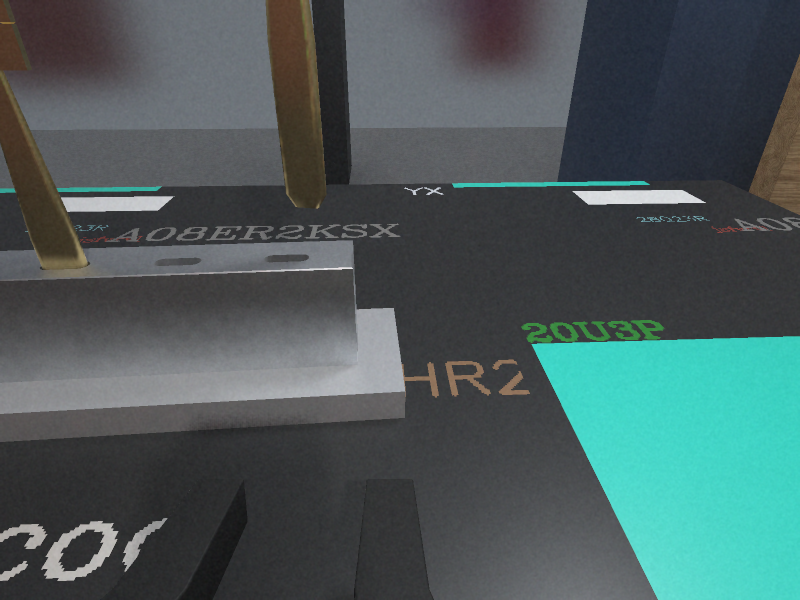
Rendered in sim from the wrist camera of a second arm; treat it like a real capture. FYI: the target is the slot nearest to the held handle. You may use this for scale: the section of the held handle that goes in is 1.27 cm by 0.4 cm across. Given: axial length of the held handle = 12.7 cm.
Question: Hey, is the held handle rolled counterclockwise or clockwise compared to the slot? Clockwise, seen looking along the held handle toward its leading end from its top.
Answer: clockwise
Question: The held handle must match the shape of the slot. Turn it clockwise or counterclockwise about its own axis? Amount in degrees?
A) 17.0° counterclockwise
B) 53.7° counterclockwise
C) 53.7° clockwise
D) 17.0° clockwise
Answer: A
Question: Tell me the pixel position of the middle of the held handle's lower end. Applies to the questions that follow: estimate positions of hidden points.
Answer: (307, 206)
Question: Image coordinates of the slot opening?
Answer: (286, 258)
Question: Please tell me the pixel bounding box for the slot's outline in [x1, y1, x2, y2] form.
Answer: [263, 254, 309, 262]
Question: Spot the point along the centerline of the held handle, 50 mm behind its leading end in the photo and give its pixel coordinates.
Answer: (288, 15)
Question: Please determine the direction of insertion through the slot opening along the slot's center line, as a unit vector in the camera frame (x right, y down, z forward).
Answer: [0.00, 0.87, 0.49]
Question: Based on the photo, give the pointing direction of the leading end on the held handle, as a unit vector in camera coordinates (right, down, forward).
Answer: [0.00, 0.87, 0.49]
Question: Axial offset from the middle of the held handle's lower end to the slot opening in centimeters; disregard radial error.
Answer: 1.6 cm
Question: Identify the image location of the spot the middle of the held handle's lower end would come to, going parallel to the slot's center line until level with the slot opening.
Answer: (312, 253)
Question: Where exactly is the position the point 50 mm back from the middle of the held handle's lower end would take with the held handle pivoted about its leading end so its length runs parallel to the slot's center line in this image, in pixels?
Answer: (288, 15)
